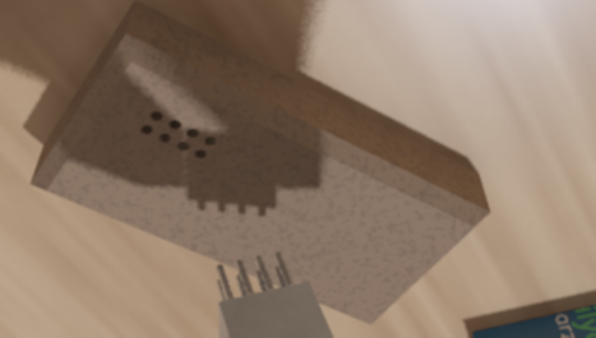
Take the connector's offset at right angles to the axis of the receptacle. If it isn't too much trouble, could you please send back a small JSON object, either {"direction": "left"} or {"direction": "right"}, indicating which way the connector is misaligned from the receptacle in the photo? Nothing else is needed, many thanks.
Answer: {"direction": "right"}
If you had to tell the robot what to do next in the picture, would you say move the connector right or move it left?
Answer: I'd say move it left.
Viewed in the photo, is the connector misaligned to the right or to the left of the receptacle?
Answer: Right
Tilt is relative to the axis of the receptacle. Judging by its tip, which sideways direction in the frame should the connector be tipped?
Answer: Right
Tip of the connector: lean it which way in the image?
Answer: Right
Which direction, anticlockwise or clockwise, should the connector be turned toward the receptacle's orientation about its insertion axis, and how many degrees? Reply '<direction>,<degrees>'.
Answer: clockwise,31
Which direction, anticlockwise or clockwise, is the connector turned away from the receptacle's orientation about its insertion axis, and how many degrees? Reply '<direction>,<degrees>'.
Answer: anticlockwise,31
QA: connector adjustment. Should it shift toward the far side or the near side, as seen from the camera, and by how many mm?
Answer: Near side, 14.2 mm
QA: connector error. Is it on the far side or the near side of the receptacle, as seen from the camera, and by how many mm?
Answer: Far side, 14.2 mm
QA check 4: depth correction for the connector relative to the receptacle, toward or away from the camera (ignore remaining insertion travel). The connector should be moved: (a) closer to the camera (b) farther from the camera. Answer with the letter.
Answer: a
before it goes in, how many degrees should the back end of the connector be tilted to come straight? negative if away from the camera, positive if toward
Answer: -4°
